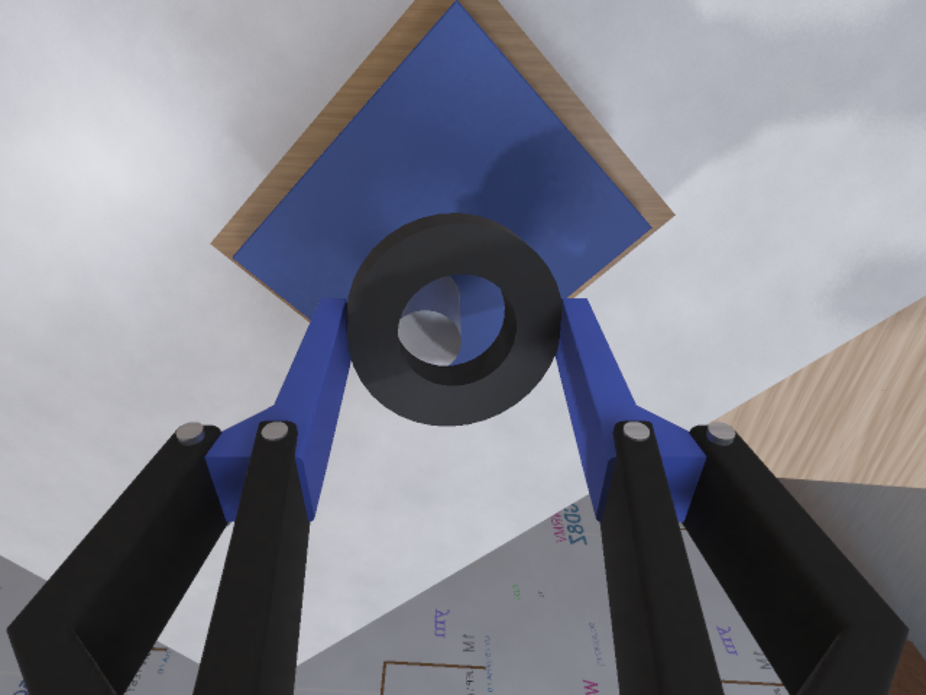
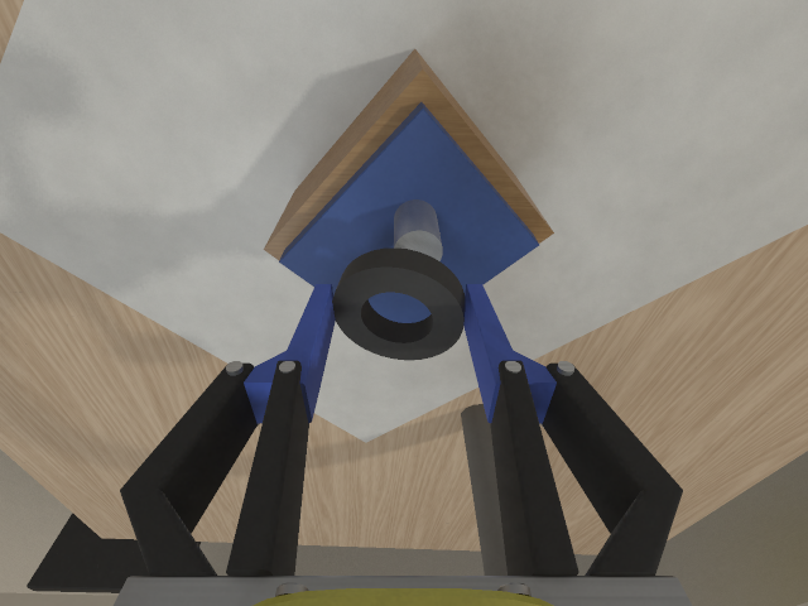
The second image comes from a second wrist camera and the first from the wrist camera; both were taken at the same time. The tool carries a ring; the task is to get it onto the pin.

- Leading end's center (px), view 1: [450, 315]
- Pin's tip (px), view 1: [425, 342]
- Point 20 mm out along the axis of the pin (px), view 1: [423, 379]
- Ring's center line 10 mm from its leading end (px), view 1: [456, 329]
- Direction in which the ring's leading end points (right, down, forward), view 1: [-0.17, -0.40, 0.90]
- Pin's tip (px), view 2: [418, 252]
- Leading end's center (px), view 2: [401, 299]
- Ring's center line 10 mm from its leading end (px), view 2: [397, 316]
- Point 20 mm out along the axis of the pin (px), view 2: [420, 280]
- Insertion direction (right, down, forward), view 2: [0.00, -0.65, 0.76]
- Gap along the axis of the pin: 12.4 mm
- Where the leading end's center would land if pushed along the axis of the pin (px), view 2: [401, 282]
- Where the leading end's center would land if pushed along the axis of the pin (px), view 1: [450, 294]

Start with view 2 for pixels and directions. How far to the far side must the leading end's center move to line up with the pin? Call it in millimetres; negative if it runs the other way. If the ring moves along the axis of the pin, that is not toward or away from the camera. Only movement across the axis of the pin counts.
-14.9

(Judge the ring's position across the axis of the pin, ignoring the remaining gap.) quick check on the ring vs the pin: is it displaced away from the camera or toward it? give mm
away from the camera, 14.9 mm

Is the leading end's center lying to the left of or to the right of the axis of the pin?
Left

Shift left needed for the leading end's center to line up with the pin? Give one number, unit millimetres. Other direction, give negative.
-8.1

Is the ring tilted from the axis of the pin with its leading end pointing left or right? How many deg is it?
Right, 10 degrees

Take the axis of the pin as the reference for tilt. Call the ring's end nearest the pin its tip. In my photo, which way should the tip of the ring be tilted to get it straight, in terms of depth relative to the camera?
Away from the camera

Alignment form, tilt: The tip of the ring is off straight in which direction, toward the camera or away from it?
The tip is off straight by 5° toward the camera.
